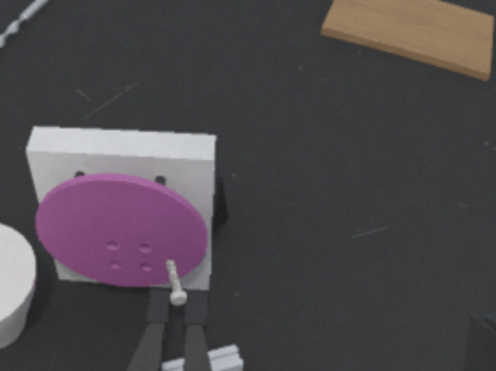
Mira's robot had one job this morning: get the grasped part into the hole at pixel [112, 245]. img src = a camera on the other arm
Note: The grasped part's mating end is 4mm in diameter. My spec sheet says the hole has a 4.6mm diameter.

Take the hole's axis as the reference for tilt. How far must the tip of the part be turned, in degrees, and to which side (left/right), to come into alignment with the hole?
16 degrees, right

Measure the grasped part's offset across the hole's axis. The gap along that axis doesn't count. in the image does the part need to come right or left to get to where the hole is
left
